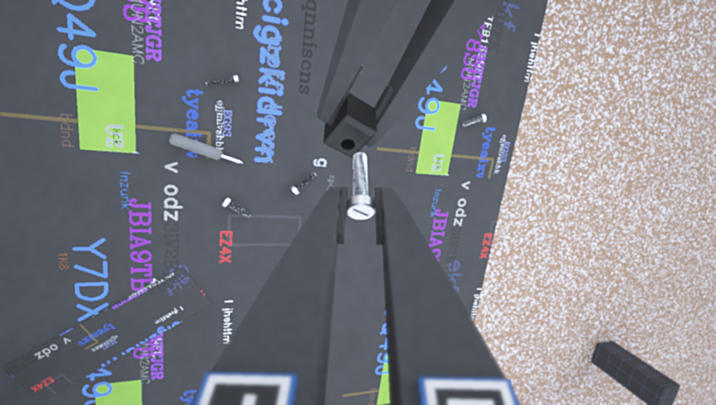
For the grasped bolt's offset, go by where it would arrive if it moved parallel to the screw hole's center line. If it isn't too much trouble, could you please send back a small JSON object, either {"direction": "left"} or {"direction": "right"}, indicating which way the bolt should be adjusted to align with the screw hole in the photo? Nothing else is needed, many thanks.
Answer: {"direction": "left"}
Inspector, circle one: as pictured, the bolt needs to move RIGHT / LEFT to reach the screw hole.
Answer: Left
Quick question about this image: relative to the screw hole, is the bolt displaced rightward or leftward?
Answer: It's displaced rightward.
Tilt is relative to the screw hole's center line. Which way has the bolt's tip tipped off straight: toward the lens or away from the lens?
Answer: Toward the lens, by 5°.
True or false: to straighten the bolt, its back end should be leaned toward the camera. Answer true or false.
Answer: true
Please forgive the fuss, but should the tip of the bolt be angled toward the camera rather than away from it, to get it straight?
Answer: No
